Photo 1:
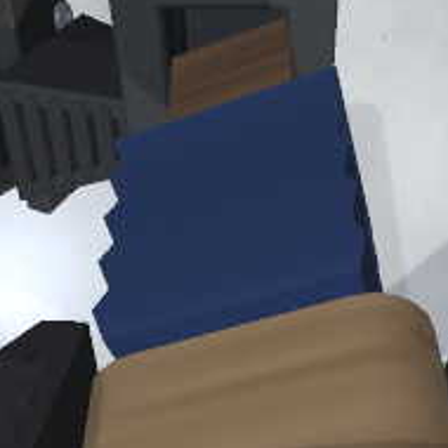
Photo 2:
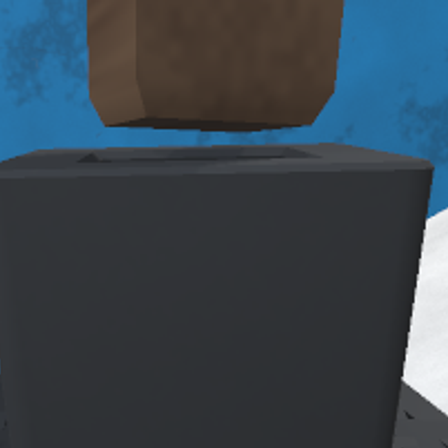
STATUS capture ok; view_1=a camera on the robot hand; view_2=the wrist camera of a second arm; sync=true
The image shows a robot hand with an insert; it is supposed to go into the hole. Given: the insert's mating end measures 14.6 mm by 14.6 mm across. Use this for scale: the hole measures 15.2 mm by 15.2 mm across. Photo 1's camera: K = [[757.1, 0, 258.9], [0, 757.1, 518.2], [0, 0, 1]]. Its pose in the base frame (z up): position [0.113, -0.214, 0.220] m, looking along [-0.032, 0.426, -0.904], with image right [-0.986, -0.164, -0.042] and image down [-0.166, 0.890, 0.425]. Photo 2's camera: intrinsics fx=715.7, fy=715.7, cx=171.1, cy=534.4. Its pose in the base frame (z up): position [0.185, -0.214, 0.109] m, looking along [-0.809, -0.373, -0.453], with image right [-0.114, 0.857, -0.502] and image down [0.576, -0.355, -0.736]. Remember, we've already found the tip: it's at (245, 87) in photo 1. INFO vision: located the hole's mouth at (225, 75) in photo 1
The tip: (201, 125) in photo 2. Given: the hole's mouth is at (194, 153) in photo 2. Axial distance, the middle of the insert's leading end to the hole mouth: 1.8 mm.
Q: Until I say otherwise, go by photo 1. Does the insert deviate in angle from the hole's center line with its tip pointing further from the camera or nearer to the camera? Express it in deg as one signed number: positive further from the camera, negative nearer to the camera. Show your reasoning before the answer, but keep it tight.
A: If it were straight, the insert would be seen about 25° from end-on
It's seen about 27° from end-on
Its back end leans 27 - 25 = 2° further from the camera, so its tip points nearer to the camera
Answer: -2
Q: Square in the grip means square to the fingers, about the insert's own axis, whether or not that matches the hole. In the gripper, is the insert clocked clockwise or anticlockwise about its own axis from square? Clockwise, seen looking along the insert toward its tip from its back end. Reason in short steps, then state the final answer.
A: Across its tip, its midline runs from (201, 102) to (291, 71)
Square in the fingers, that would run from (197, 87) to (293, 87)
So it's rolled about 19° anticlockwise
Answer: Anticlockwise
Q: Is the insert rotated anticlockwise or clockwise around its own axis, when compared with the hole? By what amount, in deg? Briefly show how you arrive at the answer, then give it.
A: Across its tip, its midline runs from (201, 102) to (291, 71)
Matched to the hole, that would run from (198, 88) to (293, 86)
So it's rolled about 17° anticlockwise
Answer: Anticlockwise, 17°
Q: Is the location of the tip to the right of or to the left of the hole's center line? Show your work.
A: Tip at (245, 87), hole at (225, 75)
Gap along the axis ≈ 1.8 mm
Pushed straight in, it lands at (246, 81)
Its miss has a component of 21.2 px to the right
Scale that way ≈ 7.59 px/mm
Offset = 21.2 / 7.59 = 2.8 mm
Answer: Right
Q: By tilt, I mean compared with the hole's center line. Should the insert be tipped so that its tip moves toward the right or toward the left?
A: Its tip should move toward the right.
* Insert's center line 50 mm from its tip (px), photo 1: (258, 362)
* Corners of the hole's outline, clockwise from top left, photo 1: (161, 10), (284, 11), (282, 133), (174, 132)
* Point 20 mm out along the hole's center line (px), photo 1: (215, 156)
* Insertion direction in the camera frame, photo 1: [0.04, -0.81, 0.58]
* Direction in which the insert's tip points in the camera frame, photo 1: [-0.03, -0.84, 0.55]
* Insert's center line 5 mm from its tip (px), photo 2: (204, 49)
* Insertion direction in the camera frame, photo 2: [0.02, 0.86, 0.51]
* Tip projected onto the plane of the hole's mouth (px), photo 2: (201, 151)
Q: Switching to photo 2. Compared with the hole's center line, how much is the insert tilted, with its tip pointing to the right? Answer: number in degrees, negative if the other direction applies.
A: -2
